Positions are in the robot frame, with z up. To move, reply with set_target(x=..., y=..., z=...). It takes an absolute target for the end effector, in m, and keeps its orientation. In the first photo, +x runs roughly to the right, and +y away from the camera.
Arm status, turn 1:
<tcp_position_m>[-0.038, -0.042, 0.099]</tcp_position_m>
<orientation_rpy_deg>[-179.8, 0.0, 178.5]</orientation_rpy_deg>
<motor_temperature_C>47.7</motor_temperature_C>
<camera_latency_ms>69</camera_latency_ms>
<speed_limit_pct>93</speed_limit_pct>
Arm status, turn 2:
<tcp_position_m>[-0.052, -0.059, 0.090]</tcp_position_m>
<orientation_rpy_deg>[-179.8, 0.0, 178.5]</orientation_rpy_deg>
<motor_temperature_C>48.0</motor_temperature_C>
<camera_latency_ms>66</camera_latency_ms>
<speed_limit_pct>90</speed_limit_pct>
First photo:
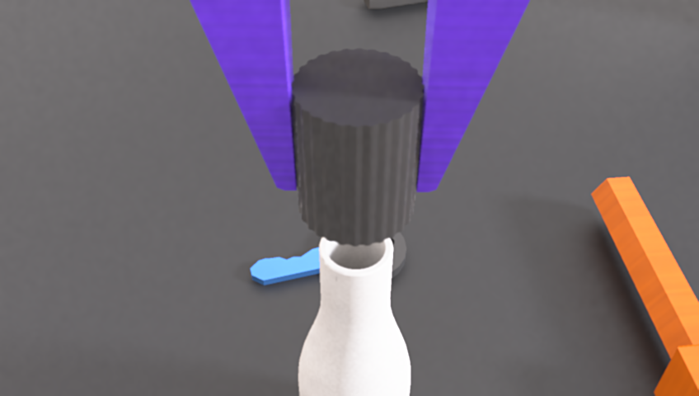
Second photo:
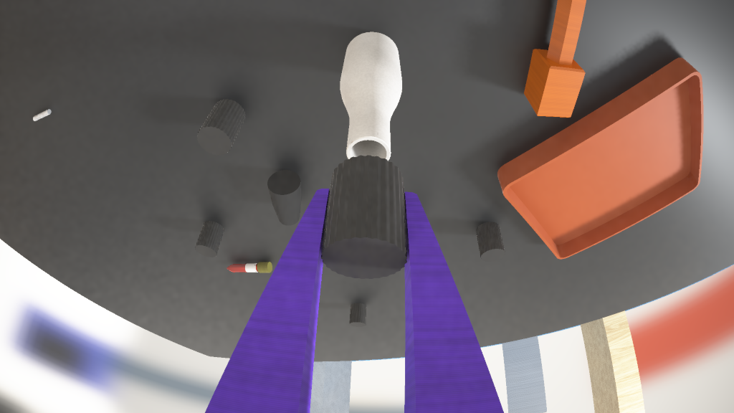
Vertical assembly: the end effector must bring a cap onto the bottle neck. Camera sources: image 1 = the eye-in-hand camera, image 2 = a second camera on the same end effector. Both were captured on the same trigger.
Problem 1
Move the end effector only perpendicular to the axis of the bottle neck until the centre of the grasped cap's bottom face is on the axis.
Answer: set_target(x=-0.052, y=-0.059, z=0.090)
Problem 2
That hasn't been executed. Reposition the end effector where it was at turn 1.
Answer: set_target(x=-0.038, y=-0.042, z=0.099)
